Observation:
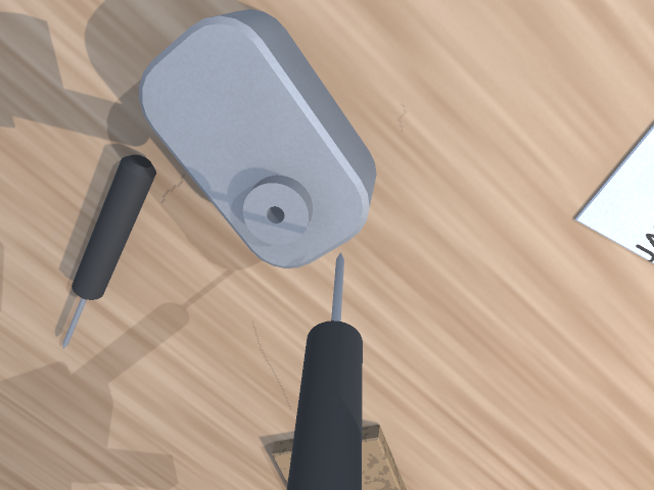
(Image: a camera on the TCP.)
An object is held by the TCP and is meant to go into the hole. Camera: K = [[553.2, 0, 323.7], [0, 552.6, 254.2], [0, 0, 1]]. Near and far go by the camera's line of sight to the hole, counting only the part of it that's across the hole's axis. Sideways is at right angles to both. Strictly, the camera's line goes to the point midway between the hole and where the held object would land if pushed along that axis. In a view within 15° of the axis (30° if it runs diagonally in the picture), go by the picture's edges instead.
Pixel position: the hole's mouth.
x=275, y=214

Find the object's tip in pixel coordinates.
x=340, y=253

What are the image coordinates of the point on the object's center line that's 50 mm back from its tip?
x=327, y=438

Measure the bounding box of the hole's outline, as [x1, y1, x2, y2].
[266, 206, 284, 223]

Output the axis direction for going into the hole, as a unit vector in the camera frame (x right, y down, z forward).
[0.15, -0.45, 0.88]

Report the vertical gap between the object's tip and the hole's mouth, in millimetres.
5 mm

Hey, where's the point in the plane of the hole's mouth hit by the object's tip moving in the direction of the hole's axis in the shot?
x=343, y=242

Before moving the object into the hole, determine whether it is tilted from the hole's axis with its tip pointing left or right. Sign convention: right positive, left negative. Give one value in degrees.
-7

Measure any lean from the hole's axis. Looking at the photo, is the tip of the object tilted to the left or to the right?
To the left.

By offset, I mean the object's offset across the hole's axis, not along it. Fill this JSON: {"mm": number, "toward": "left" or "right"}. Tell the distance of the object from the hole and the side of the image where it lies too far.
{"mm": 17, "toward": "right"}

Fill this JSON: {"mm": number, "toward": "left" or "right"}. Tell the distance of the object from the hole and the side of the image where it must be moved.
{"mm": 17, "toward": "left"}

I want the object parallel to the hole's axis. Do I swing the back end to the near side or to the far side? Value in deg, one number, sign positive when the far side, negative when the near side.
-4

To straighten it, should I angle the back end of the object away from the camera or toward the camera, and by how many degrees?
Toward the camera, 4 degrees
